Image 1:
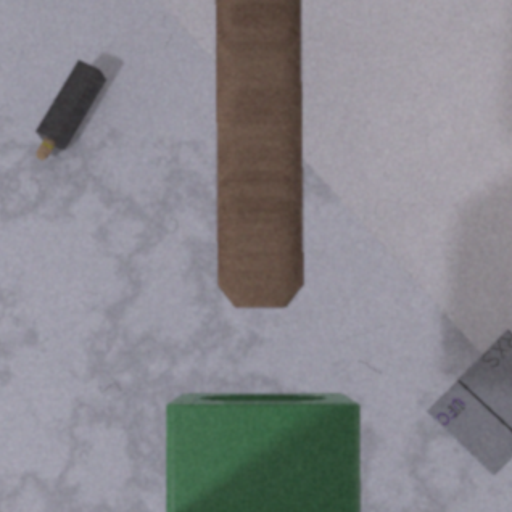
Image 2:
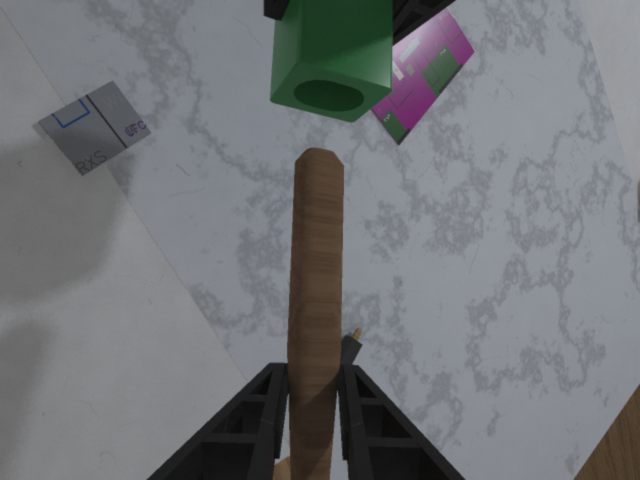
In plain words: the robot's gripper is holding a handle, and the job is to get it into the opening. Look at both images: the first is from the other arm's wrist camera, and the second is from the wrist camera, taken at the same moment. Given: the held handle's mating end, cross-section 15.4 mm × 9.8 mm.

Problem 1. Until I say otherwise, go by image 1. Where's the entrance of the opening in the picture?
[263, 397]
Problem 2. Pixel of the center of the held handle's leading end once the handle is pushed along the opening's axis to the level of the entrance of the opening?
[261, 395]
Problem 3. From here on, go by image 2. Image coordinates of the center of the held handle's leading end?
[320, 152]
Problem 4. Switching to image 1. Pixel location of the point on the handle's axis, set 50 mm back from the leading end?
[258, 27]
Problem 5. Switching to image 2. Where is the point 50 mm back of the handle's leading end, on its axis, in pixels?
[315, 320]
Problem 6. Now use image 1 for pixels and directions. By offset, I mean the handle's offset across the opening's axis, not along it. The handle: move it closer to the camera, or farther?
Closer
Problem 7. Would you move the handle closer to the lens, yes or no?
Yes
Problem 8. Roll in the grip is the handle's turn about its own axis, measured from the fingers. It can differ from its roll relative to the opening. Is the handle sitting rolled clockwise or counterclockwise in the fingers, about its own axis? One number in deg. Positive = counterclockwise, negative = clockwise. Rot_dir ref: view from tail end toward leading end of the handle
-24
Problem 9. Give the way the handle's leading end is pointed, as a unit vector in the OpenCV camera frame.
[0.01, 1.00, -0.02]
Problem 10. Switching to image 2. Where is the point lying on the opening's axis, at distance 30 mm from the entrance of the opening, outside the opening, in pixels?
[325, 193]
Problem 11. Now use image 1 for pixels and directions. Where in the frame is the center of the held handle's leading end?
[260, 307]
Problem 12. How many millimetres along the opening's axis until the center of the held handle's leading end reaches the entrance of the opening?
15.5 mm
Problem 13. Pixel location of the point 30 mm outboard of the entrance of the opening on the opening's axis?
[262, 220]
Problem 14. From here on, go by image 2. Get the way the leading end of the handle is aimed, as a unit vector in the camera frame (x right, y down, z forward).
[0.03, -0.98, 0.20]
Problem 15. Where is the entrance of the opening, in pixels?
[329, 96]
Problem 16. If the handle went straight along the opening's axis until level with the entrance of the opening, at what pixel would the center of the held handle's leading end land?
[322, 105]
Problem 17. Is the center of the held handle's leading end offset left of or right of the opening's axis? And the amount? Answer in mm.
Left, 2.1 mm
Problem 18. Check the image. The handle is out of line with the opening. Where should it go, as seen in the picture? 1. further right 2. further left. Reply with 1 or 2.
1
